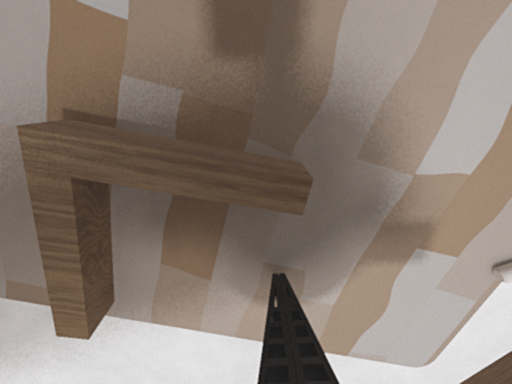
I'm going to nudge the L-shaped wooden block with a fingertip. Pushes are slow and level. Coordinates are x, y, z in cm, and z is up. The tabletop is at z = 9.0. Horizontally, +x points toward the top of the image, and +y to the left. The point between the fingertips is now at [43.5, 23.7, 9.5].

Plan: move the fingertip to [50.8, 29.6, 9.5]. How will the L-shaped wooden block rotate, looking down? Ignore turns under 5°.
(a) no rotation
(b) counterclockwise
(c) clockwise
b

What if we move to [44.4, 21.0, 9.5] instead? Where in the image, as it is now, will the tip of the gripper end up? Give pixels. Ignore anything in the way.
[333, 262]

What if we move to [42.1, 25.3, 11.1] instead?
[248, 326]

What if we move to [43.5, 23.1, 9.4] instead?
[289, 276]
